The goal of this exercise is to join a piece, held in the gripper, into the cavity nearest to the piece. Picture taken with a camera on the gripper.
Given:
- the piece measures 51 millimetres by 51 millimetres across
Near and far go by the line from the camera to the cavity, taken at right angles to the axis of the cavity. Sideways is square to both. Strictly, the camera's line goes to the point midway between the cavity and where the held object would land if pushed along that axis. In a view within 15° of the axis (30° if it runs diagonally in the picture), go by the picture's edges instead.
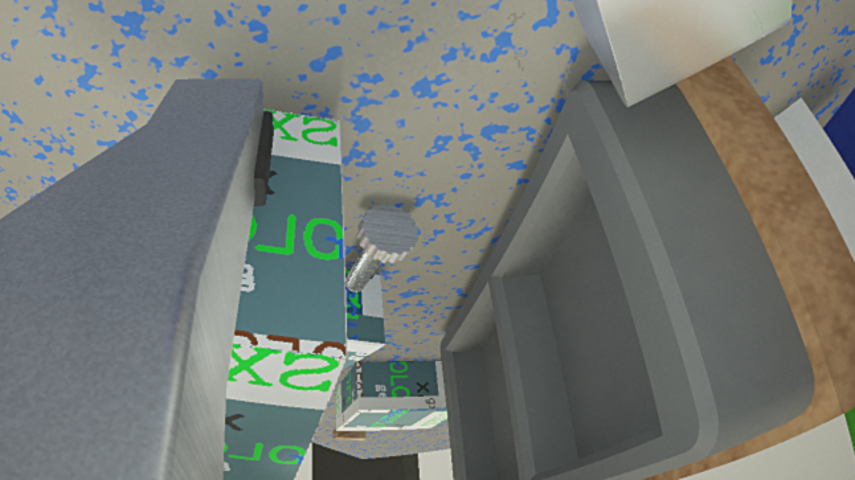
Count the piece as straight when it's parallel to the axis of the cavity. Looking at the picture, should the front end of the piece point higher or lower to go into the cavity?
higher
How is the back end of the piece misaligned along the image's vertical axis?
Tilted up
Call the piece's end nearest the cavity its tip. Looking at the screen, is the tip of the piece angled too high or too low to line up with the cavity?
Too low
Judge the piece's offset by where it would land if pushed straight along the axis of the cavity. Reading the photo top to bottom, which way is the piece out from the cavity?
Toward the top
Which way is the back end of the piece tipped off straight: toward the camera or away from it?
The back end is tipped toward the camera.
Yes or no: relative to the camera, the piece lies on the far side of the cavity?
No
